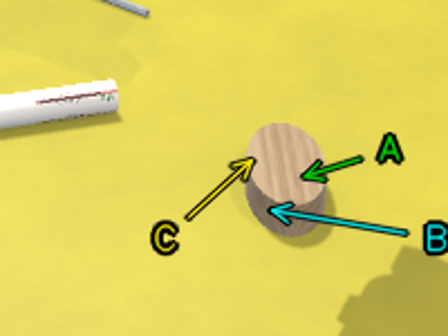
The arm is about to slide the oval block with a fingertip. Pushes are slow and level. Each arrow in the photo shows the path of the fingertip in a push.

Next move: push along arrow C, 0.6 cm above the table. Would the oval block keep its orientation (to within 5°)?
No.
